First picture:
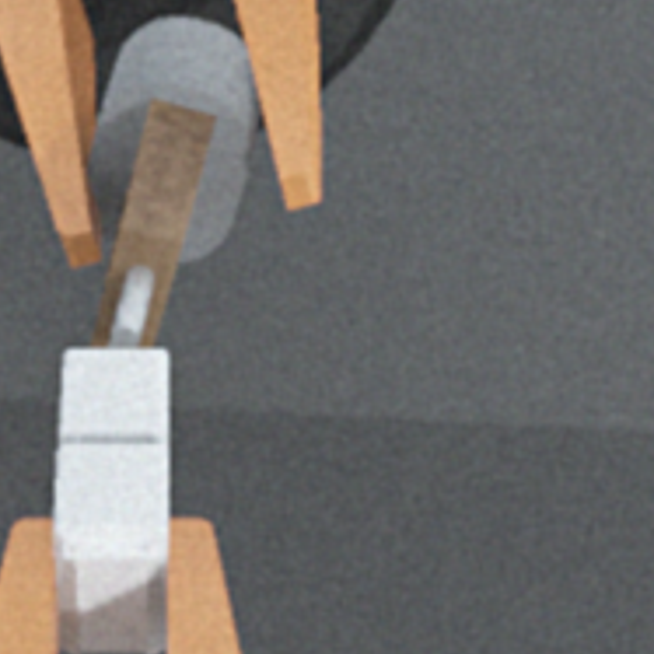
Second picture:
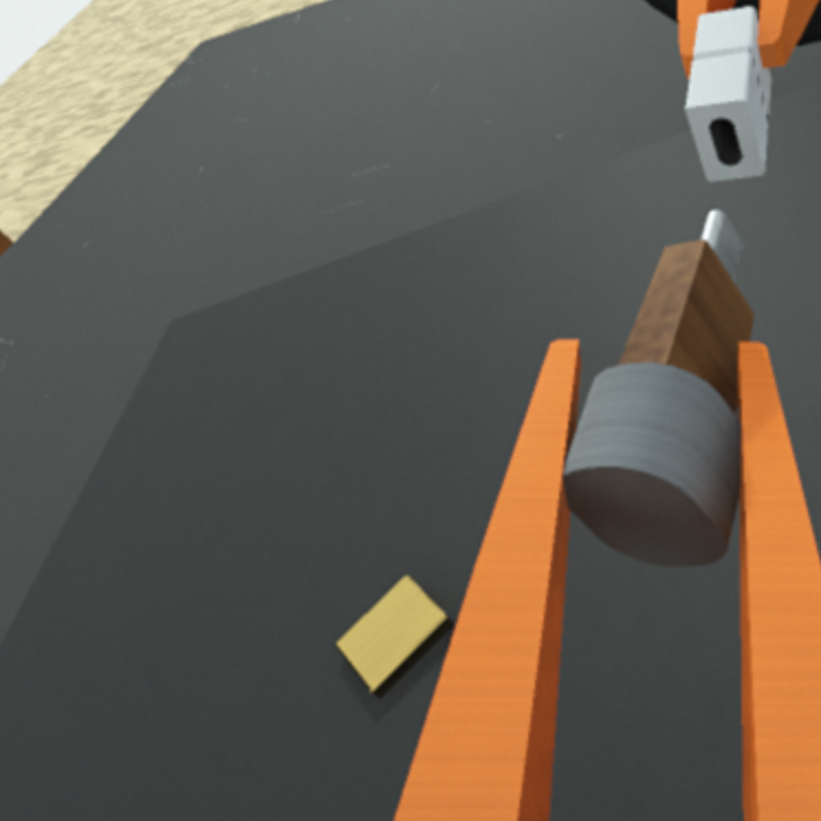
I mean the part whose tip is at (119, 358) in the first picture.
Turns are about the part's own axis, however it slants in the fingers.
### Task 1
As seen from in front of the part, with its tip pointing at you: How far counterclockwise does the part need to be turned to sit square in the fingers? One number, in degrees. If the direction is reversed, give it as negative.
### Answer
+28.3
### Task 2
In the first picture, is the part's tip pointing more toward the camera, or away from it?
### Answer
Toward
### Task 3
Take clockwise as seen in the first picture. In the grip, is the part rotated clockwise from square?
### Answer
Yes
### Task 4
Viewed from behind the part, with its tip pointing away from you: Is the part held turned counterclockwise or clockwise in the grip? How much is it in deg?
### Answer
Counterclockwise, 28.3°
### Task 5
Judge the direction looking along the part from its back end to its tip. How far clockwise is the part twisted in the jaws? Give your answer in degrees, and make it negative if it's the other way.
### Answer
-28.3
